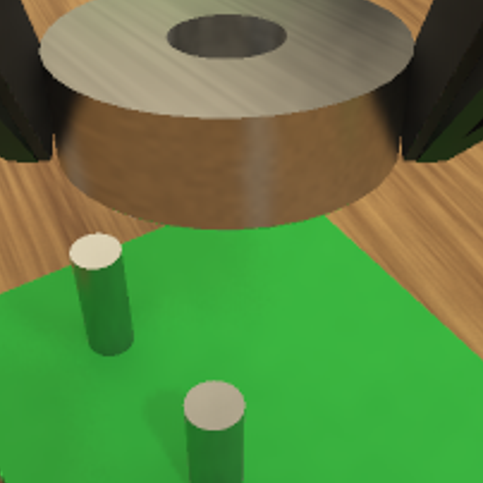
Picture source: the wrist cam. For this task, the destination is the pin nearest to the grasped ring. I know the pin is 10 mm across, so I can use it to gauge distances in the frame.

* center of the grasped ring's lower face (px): (227, 138)
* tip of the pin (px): (214, 405)
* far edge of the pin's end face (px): (213, 380)
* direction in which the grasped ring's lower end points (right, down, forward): [0.01, 0.75, 0.66]
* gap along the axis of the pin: 52.7 mm
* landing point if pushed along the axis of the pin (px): (229, 413)

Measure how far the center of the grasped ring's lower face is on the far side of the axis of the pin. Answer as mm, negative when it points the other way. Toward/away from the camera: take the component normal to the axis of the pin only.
-1.7

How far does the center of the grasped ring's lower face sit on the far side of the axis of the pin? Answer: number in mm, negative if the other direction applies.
-1.7

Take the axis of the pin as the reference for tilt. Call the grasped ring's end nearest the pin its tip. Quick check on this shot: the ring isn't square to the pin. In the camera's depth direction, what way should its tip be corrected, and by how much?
Away from the camera, 8°

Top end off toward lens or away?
away
